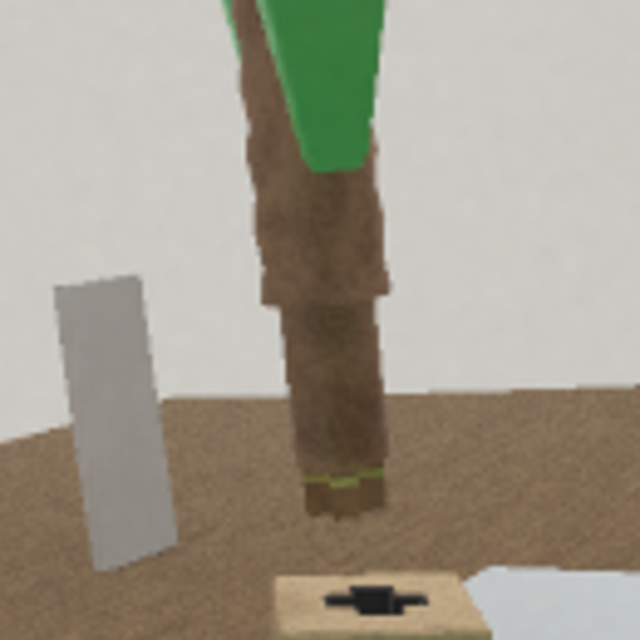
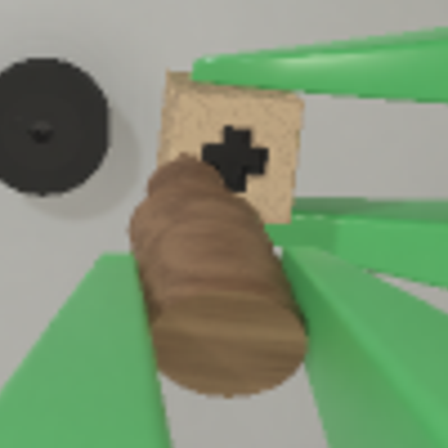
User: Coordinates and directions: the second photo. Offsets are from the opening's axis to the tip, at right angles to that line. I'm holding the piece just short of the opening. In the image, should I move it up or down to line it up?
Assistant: up
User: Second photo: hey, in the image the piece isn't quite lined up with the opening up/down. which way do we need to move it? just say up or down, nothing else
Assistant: up
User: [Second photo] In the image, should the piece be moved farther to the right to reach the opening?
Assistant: Yes
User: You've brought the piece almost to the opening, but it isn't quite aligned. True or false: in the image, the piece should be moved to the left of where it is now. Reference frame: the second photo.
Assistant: False
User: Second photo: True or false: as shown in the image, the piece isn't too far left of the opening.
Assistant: False
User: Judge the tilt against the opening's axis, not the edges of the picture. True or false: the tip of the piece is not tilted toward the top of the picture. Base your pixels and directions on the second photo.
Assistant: False
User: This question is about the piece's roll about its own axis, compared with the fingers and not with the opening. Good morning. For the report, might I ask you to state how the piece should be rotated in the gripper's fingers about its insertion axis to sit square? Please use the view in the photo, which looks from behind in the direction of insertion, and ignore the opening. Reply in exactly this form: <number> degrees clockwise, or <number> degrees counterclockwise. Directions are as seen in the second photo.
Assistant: 10 degrees counterclockwise
